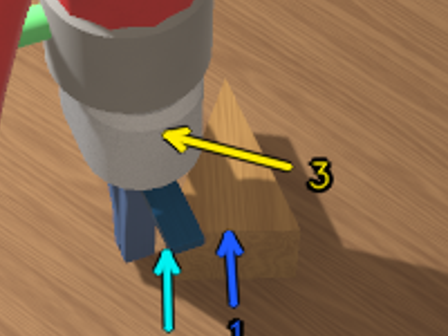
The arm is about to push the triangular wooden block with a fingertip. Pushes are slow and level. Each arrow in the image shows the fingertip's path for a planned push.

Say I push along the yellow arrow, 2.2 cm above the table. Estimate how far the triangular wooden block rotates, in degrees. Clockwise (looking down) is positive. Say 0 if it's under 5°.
-40
